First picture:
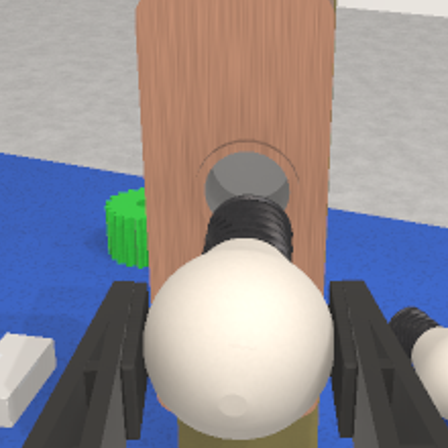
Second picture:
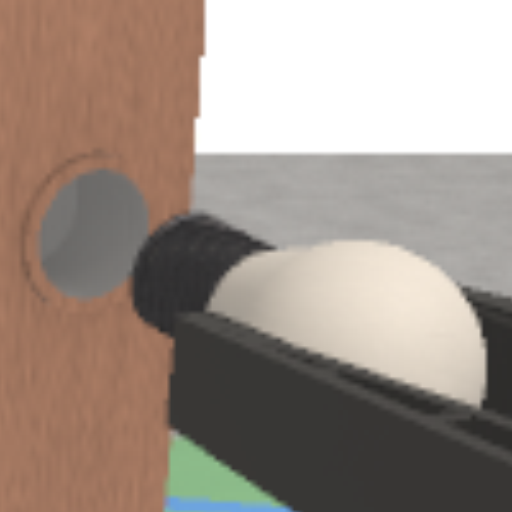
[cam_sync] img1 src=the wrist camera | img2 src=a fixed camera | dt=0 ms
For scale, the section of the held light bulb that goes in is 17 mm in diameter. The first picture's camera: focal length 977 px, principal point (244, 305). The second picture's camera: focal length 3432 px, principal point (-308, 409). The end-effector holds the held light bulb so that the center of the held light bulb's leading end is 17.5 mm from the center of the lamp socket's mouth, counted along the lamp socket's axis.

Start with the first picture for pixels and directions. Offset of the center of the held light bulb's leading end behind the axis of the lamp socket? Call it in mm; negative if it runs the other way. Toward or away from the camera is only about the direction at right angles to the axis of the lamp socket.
0.5
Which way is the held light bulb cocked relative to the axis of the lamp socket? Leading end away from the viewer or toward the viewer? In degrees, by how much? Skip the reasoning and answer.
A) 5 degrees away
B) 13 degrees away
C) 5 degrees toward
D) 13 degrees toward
C
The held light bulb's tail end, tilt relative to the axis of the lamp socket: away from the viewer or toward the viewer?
Away
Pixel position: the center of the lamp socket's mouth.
(247, 191)
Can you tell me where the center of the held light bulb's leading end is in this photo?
(250, 230)
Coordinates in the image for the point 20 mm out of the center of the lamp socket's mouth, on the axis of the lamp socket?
(241, 232)
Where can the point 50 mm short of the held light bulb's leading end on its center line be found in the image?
(233, 397)
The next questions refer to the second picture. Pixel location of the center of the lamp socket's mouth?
(94, 234)
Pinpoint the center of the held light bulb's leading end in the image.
(180, 270)
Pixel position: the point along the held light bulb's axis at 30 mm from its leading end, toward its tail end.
(322, 350)
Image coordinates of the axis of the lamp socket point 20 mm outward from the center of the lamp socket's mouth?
(181, 270)
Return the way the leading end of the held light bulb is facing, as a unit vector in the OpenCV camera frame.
[-0.47, -0.36, 0.80]
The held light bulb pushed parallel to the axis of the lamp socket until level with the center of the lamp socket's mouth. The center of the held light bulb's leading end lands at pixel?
(103, 238)
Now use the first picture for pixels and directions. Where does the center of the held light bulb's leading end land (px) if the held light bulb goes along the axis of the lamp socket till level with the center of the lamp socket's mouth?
(254, 194)
